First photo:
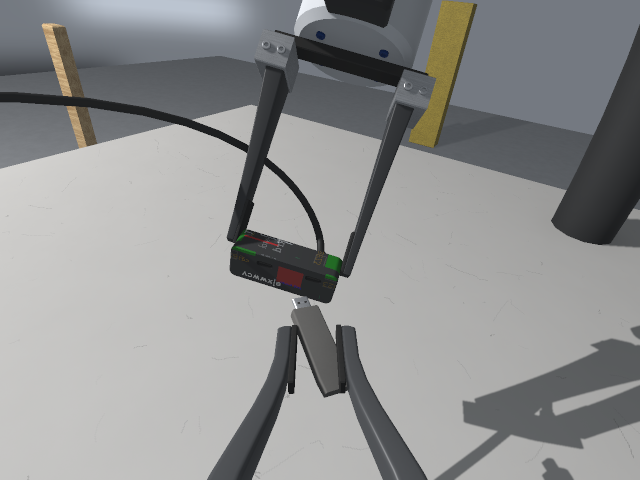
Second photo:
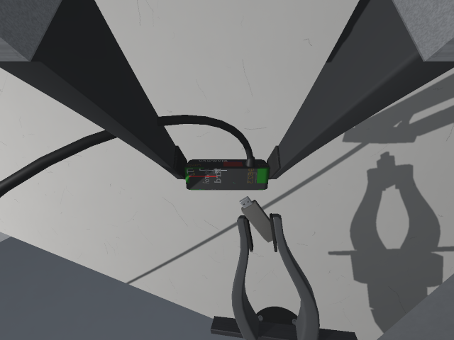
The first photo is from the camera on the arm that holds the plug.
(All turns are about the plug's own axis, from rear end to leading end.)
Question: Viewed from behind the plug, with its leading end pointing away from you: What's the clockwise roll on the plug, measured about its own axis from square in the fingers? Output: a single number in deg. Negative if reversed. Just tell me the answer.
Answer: 14

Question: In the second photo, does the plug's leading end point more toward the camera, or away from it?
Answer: Toward

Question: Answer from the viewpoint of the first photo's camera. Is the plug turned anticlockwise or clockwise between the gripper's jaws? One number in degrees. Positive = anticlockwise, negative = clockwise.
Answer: -14

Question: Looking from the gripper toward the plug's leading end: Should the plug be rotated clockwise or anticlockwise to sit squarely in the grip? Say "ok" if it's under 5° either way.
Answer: Anticlockwise

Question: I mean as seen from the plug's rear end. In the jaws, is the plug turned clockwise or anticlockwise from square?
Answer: Clockwise
